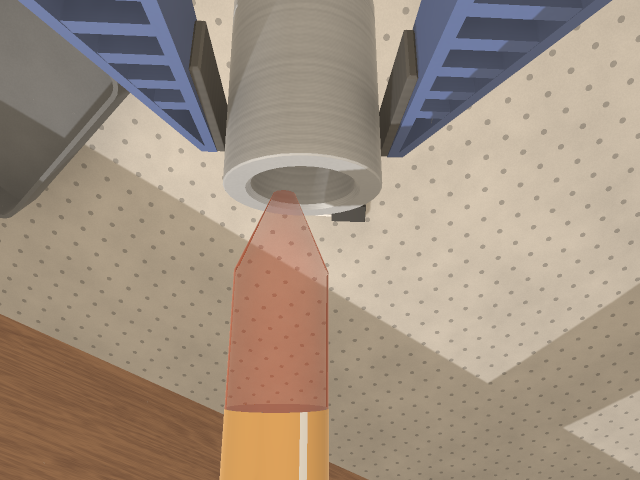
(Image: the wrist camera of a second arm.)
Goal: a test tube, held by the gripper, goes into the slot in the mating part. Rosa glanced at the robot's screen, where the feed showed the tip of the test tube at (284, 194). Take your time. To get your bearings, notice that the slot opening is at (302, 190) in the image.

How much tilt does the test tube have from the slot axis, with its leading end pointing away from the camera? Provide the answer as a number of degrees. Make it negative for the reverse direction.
1
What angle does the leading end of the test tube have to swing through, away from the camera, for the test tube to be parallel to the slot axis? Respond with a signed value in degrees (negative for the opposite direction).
-1
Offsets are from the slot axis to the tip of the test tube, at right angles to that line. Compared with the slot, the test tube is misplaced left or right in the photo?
Left
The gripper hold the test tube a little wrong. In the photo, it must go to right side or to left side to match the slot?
Right side
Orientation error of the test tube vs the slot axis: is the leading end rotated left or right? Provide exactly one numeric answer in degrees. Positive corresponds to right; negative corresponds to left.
1
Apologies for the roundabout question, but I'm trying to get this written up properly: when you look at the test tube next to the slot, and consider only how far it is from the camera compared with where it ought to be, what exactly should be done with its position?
Move it closer to the camera
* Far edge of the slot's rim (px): (301, 208)
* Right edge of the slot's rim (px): (354, 191)
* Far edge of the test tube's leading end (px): (284, 198)
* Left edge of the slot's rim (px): (250, 189)
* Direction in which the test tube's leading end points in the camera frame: [0.01, -0.96, 0.29]
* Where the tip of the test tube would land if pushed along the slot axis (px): (284, 193)
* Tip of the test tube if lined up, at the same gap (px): (302, 191)
